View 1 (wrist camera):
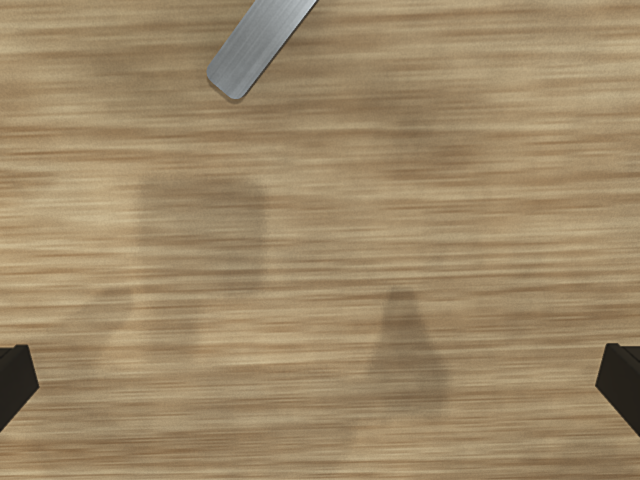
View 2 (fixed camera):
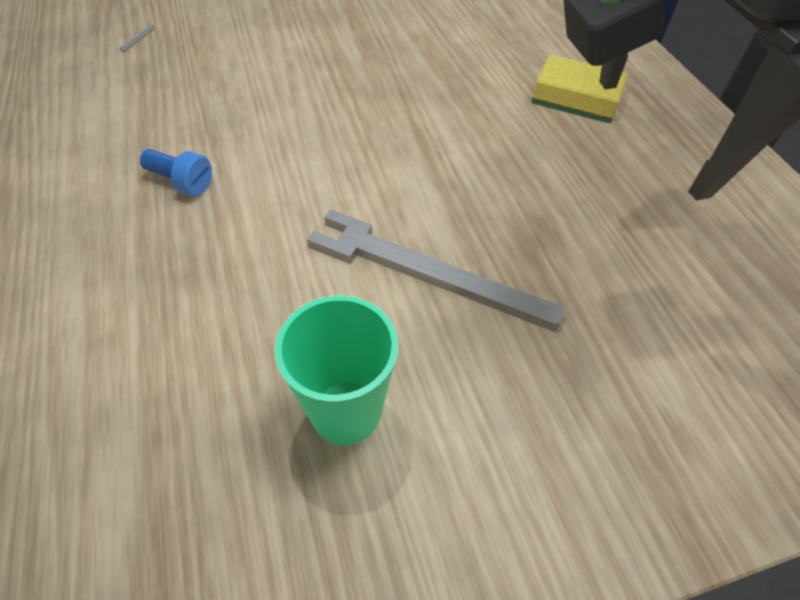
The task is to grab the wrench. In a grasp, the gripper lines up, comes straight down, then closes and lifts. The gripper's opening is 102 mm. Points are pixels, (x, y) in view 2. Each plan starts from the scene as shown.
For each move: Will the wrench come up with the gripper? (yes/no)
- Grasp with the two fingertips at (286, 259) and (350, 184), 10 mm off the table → no
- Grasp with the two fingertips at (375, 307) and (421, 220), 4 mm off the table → yes
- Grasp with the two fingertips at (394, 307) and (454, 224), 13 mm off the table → no
